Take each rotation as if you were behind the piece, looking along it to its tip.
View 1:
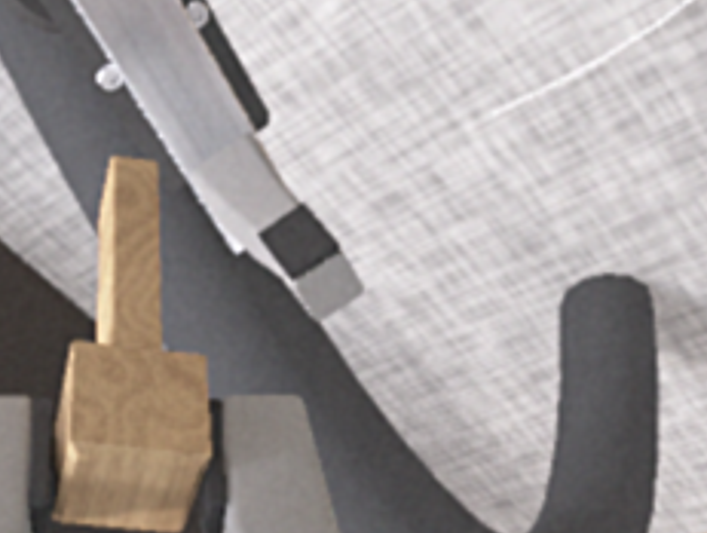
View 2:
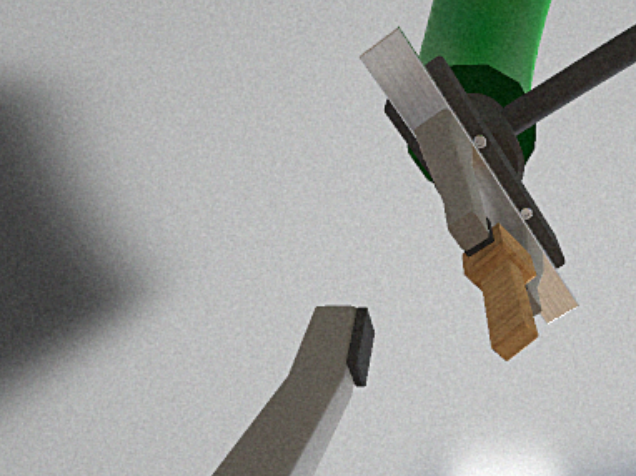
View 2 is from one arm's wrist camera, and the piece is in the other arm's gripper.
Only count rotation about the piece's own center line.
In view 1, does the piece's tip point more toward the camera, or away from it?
away
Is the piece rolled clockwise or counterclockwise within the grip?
clockwise
